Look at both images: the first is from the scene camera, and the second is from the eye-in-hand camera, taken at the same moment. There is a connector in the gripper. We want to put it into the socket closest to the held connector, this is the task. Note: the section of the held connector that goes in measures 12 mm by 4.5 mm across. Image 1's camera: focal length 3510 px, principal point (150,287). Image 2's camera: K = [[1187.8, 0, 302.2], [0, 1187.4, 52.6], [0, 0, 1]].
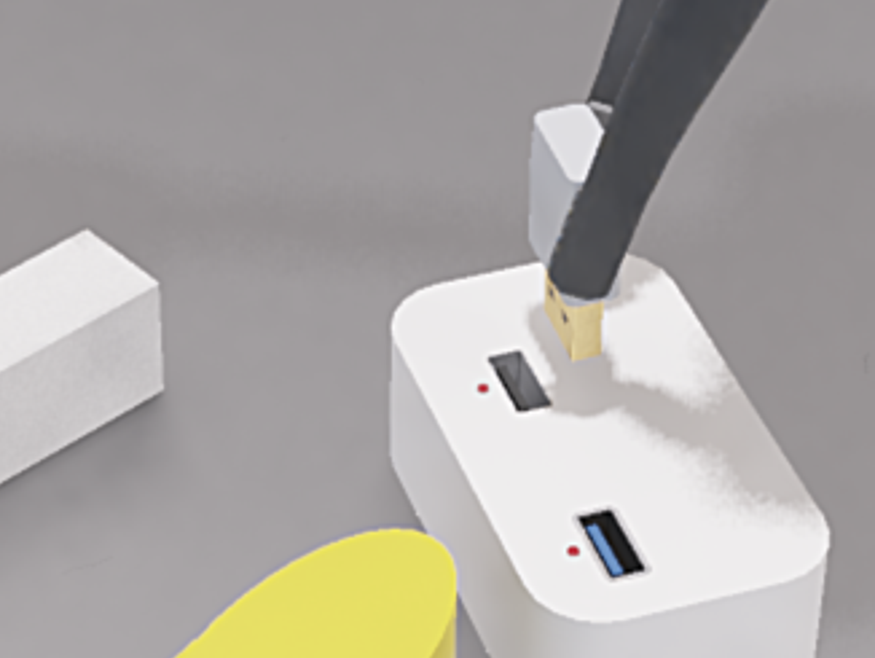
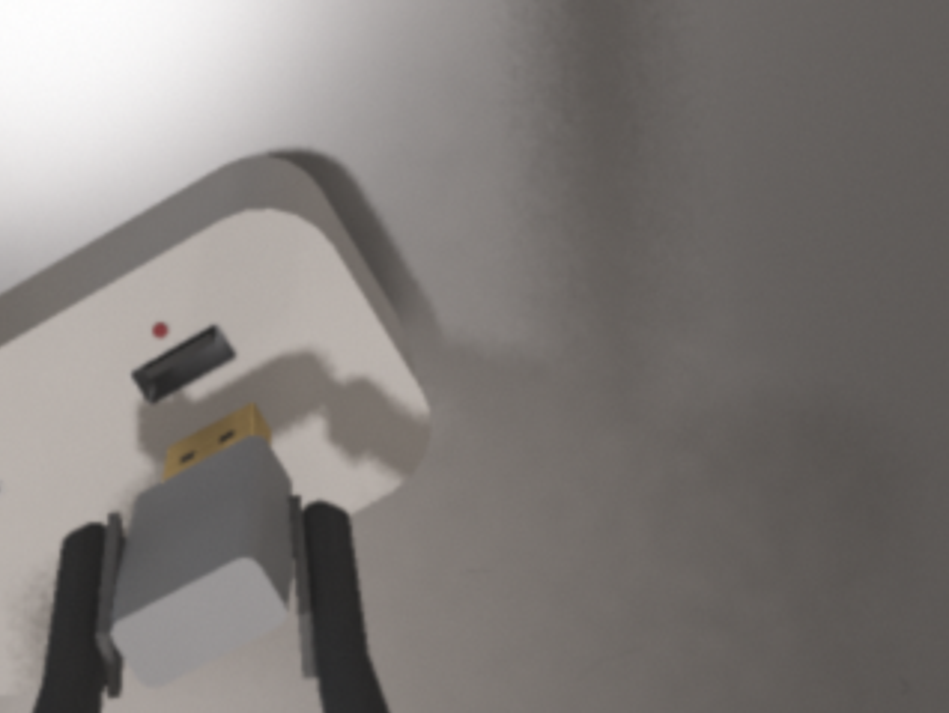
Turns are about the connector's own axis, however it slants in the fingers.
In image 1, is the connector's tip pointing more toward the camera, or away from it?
Away
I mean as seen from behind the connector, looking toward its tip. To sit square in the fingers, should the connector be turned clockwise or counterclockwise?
Clockwise
